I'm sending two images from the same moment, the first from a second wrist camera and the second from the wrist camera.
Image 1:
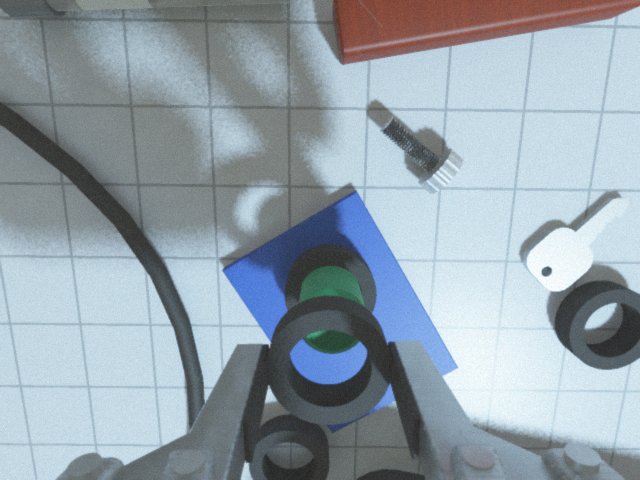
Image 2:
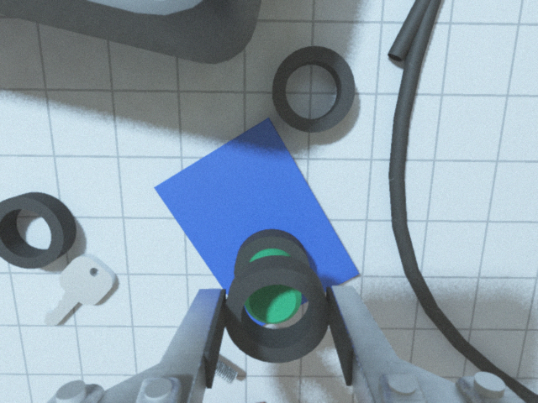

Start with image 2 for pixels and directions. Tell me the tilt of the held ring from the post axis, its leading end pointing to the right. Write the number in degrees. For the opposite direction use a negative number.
0
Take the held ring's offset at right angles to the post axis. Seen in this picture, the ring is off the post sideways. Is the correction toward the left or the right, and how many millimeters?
Toward the left, 1 mm
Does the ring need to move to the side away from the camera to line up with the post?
Yes
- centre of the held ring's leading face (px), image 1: (328, 349)
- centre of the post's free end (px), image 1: (332, 324)
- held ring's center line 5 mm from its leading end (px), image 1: (328, 359)
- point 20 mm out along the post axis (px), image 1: (334, 363)
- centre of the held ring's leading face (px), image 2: (276, 299)
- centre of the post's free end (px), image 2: (272, 301)
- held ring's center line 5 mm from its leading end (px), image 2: (276, 308)
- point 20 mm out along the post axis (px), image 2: (272, 339)
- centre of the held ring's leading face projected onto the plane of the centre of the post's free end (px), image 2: (275, 290)
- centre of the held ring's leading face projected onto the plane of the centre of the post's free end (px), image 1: (328, 338)
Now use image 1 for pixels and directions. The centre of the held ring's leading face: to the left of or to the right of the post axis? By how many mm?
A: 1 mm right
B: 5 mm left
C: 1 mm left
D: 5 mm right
C
